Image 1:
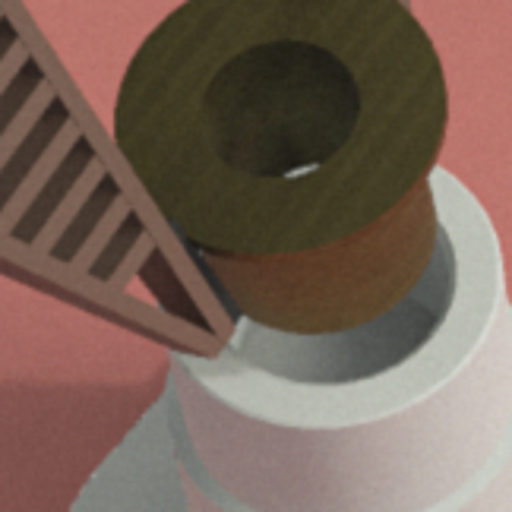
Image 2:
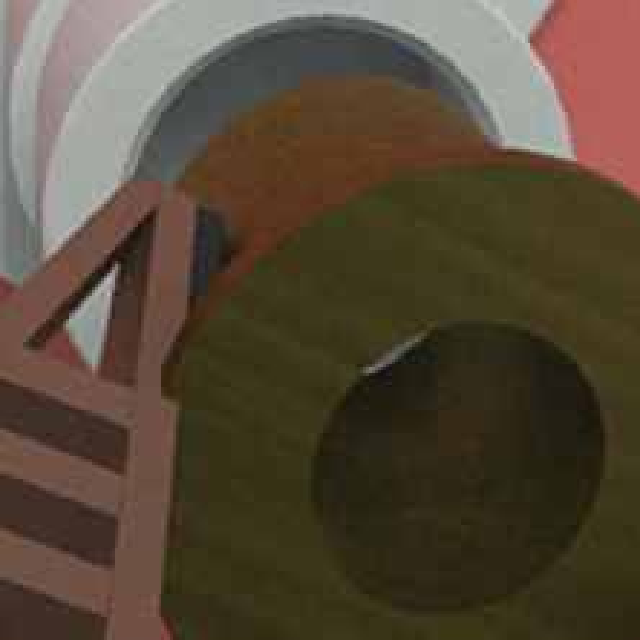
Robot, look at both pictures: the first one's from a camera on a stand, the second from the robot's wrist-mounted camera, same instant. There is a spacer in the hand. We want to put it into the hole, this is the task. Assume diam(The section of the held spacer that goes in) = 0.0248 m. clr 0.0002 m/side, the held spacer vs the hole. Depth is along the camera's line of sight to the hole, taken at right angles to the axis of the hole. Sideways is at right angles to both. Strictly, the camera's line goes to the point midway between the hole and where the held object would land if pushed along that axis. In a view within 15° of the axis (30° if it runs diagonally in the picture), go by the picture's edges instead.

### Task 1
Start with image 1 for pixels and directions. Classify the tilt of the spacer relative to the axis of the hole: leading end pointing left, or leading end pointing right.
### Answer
Right

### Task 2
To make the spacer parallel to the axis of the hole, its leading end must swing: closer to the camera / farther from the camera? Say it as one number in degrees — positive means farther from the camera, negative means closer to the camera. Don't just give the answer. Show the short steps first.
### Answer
If it were straight, the spacer would be seen about 34° from end-on
It's seen about 30° from end-on
Its rear end leans 34 - 30 = 4° closer to the camera, so its leading end points farther from the camera
Answer: -4
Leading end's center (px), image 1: (320, 231)
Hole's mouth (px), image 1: (329, 279)
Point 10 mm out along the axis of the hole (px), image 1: (319, 227)
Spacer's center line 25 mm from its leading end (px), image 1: (281, 111)
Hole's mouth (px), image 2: (316, 210)
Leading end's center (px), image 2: (339, 262)
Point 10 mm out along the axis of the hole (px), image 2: (341, 266)
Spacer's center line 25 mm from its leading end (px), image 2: (456, 463)
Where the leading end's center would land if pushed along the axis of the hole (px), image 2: (316, 210)
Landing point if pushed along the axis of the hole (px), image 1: (329, 279)

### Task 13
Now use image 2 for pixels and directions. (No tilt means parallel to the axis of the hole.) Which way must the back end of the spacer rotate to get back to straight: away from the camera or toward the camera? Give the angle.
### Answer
Toward the camera, 4°

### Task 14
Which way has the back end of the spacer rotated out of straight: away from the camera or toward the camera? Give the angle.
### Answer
Away from the camera, 4°
